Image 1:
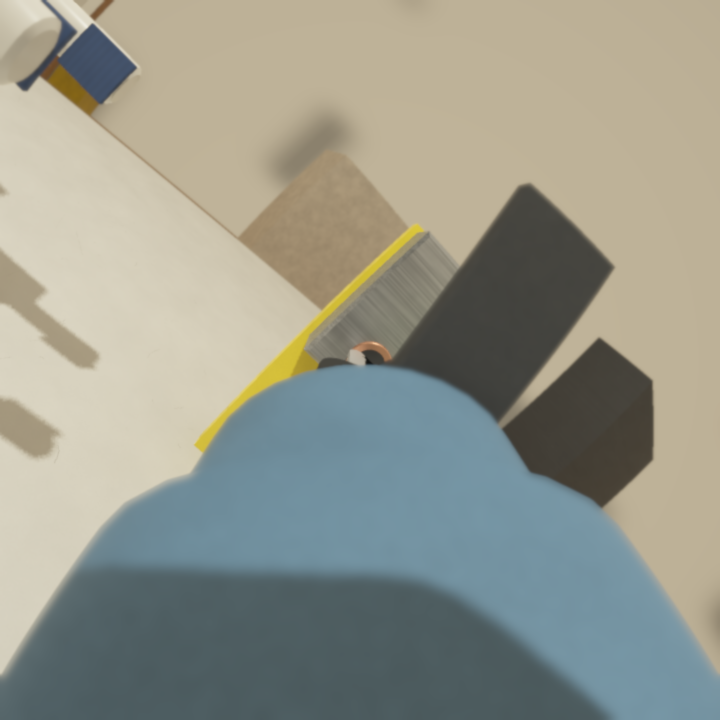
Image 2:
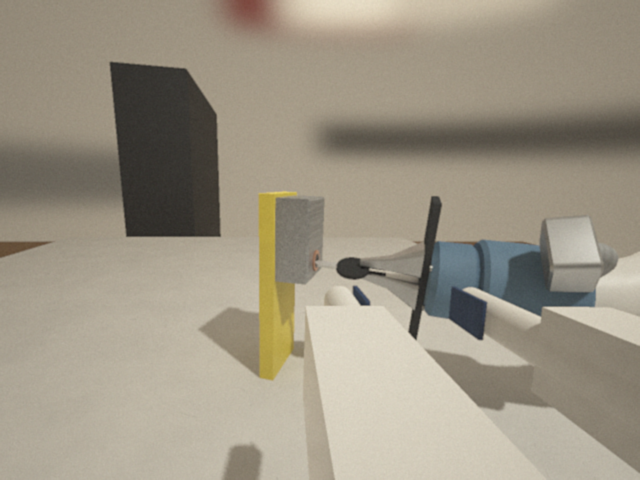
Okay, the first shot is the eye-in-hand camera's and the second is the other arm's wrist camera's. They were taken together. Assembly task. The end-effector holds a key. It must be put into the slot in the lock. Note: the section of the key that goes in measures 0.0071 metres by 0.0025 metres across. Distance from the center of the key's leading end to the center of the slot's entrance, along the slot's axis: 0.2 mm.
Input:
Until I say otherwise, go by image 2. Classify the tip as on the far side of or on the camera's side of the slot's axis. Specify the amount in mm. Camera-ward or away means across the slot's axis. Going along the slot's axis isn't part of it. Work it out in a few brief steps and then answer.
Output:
Image 2: tip at (315, 262), slot at (316, 260)
Image 1: tip at (357, 353), slot at (369, 364)
Let g be the gap along the axis, d the offset away from image 2's camera, and s the offset downward in image 2
s ≈ 2.0 mm
In image 2 it looks -1.4 mm out along the axis: 0.97 g + 0.23 d = -1.4
In image 1 it looks -5.3 mm out along the axis: 0.31 g + 0.9 d + 0.31 s = -5.3
Solving: g = 0.1 mm, d = -6.6 mm
=> 6.6 mm to the camera's side
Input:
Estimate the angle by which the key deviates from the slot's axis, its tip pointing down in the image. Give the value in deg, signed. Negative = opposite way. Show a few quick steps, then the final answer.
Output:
Tip at (315, 262)
30 mm back along its center line: (349, 267)
If it were straight, that would be at (349, 266)
The difference has a component of 1.5 px down in the image
At about 1.19 px/mm, that's 1.5 / 1.19 = 1.3 mm
Its tail end leans asin(1.3 / 30) = 2° that way, so its tip points up in the image
=> -2
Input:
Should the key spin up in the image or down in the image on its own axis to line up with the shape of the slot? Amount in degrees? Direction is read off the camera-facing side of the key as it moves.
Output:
20 degrees up
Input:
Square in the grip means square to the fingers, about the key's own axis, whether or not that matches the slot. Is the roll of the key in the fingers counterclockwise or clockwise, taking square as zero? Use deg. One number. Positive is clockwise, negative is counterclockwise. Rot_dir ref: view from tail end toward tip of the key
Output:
-8
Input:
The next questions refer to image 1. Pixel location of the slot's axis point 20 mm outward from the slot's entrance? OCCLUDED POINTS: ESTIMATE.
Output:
(372, 381)
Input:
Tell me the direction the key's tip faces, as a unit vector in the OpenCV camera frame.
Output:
[0.00, -0.32, 0.95]
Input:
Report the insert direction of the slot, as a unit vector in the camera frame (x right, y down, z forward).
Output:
[-0.03, -0.30, 0.95]
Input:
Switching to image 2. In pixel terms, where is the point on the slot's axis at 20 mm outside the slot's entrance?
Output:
(339, 262)
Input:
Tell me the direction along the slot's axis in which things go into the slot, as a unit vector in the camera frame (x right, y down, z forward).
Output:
[-0.97, -0.08, 0.24]
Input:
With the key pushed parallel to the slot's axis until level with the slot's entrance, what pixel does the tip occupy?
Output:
(314, 262)
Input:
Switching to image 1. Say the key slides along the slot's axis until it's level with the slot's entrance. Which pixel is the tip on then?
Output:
(357, 353)
